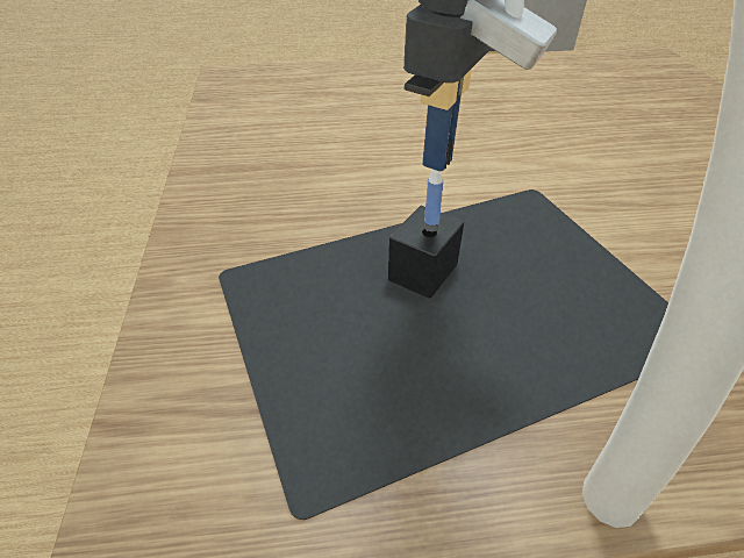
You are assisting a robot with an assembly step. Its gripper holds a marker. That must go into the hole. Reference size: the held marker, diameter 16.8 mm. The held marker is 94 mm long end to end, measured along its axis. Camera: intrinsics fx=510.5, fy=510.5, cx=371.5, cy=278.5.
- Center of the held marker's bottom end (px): [431, 227]
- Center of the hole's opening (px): [429, 232]
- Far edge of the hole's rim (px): [430, 227]
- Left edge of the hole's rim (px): [422, 231]
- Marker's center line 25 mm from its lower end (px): [433, 208]
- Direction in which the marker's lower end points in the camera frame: [0.00, 0.77, 0.64]
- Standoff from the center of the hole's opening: 7.4 mm
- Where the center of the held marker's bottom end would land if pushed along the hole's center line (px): [430, 233]
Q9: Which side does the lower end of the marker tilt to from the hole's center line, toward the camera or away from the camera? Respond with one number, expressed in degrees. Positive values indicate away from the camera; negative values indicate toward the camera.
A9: -4
